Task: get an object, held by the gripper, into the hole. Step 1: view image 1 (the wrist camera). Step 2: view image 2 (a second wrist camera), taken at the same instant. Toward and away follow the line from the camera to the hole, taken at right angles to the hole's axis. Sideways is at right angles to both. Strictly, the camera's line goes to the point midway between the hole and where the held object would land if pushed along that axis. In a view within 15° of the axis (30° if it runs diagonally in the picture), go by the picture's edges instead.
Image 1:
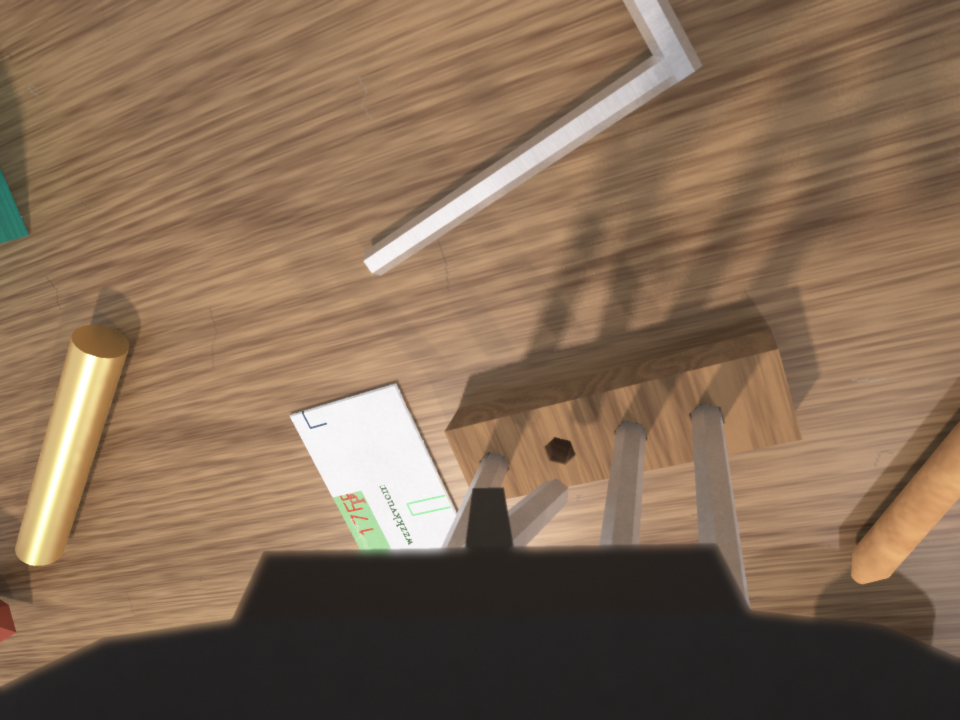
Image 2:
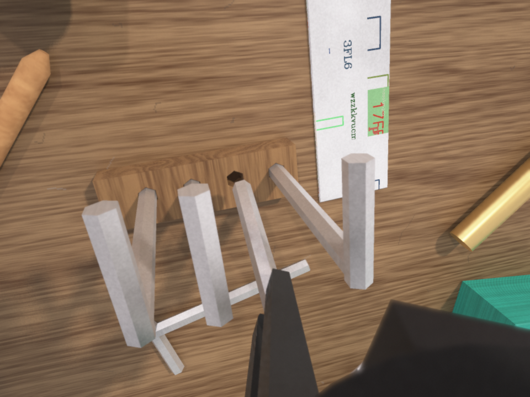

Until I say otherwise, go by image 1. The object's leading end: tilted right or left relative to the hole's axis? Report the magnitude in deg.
right, 10 degrees
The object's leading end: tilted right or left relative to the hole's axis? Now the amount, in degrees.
right, 10 degrees
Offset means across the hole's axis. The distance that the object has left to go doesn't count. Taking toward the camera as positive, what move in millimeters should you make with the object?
2.1 mm
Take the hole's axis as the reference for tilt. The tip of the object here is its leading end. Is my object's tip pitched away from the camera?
Yes.
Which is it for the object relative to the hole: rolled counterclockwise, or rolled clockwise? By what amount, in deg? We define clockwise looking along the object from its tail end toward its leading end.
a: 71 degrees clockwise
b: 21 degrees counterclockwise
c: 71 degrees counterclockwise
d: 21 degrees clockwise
d
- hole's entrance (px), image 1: (559, 450)
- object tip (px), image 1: (555, 492)
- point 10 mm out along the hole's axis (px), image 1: (553, 474)
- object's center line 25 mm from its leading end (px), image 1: (521, 522)
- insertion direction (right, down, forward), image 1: [0.24, -0.39, 0.89]
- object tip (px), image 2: (241, 185)
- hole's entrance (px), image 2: (235, 179)
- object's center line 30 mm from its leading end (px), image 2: (261, 255)
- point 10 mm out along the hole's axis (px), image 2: (240, 189)
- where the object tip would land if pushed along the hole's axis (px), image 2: (234, 173)
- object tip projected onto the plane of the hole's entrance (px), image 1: (563, 460)
